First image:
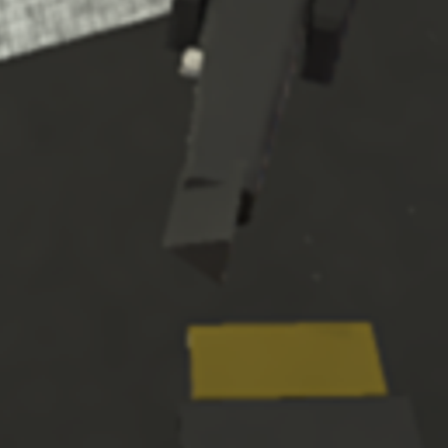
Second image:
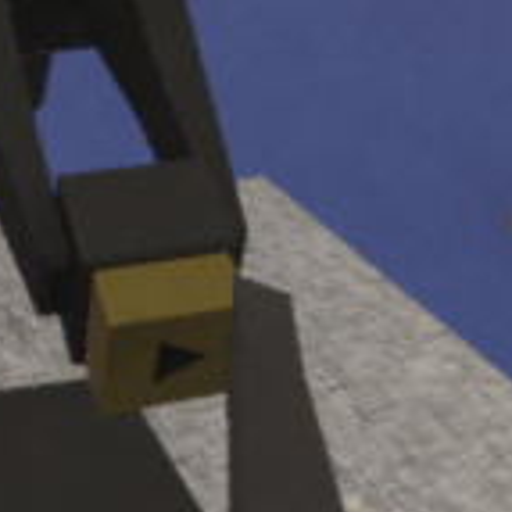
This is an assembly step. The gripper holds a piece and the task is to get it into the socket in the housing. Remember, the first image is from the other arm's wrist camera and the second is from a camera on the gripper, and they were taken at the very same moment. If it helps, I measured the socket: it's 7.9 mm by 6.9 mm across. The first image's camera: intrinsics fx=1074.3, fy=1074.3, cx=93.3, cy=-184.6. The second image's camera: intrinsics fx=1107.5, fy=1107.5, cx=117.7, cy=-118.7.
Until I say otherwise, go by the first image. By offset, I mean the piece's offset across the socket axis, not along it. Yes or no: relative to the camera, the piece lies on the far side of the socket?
No
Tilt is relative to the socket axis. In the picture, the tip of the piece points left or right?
left
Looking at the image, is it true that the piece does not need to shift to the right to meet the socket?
No
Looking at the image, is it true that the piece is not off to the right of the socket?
Yes
